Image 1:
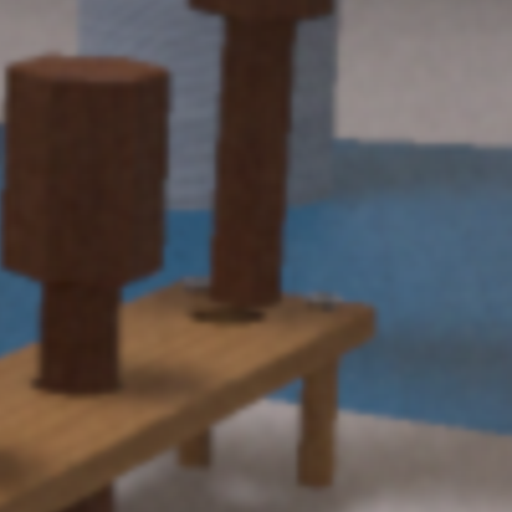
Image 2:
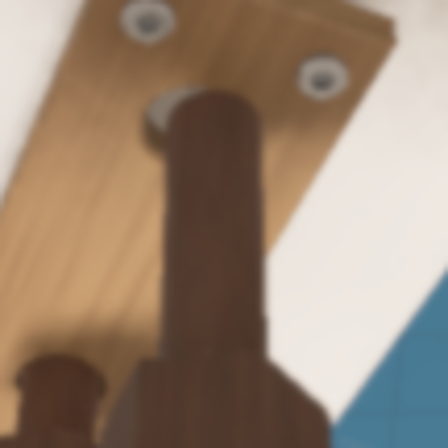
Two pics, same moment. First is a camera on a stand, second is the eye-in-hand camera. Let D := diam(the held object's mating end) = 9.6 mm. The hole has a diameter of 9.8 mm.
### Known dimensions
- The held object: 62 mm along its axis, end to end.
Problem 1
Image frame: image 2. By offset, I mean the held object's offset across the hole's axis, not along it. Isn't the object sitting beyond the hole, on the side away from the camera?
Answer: No
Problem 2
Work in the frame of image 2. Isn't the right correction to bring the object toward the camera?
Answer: No
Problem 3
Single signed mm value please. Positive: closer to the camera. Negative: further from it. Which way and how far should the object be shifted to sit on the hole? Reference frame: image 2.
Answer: -2
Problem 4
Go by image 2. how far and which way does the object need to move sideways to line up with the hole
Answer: 2 mm left
